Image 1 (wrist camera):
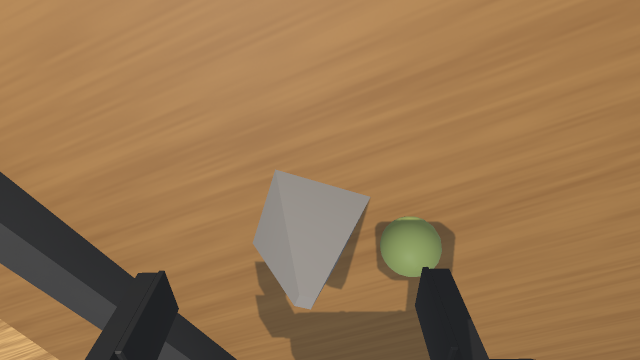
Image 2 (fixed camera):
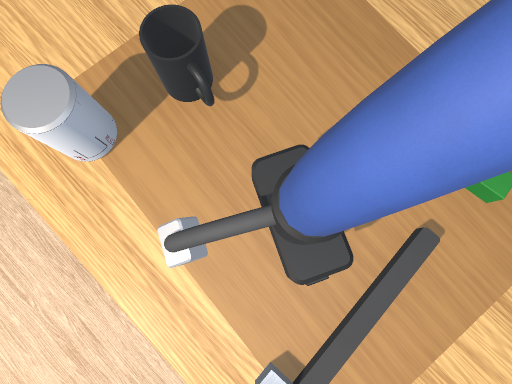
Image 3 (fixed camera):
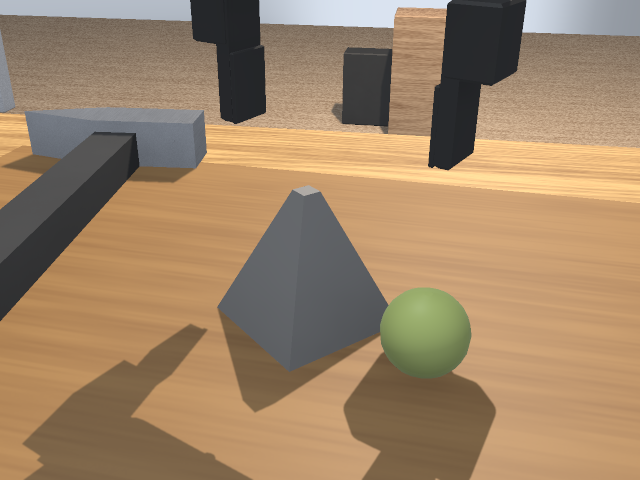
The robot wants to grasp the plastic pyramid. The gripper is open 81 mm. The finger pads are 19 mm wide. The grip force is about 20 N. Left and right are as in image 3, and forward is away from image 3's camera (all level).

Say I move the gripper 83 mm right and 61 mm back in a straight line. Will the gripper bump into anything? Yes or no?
No
